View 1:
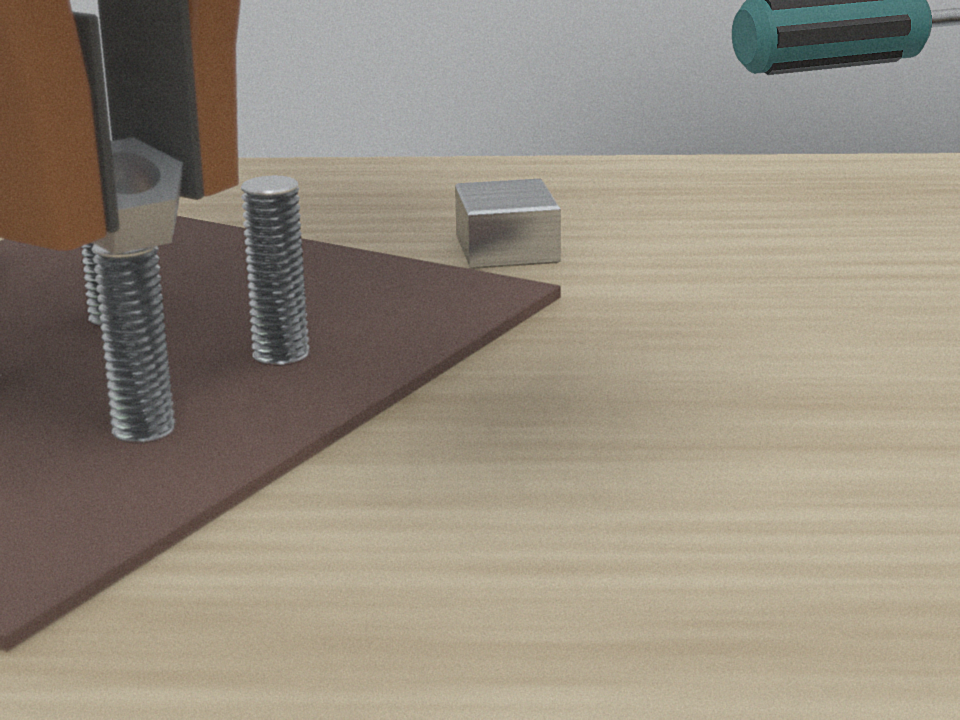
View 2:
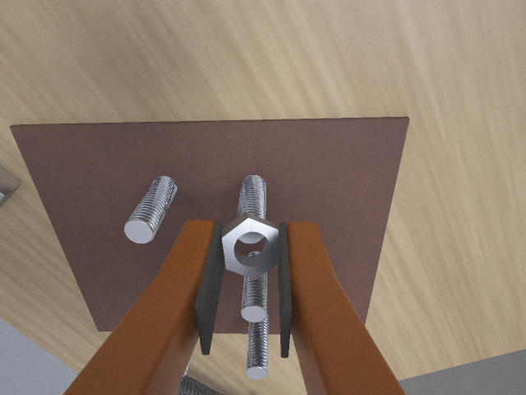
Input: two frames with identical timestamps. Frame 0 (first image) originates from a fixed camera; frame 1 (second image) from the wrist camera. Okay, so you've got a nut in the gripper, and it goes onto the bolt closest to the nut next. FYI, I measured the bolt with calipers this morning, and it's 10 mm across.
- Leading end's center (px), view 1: (121, 218)
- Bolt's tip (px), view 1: (124, 243)
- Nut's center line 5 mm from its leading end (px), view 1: (123, 191)
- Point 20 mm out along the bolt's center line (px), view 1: (111, 115)
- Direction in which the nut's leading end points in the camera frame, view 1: [-0.19, 0.74, 0.65]
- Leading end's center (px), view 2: (249, 240)
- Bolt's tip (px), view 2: (249, 232)
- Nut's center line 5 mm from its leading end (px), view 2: (250, 245)
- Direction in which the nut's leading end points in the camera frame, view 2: [-0.12, -0.18, 0.98]
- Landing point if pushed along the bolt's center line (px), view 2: (249, 232)
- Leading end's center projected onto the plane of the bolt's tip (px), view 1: (124, 243)
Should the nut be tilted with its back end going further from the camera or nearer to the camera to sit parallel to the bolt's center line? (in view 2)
Further
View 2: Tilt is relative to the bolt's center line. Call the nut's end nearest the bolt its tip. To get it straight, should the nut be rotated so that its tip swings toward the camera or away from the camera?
Toward the camera
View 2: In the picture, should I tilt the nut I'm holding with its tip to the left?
No
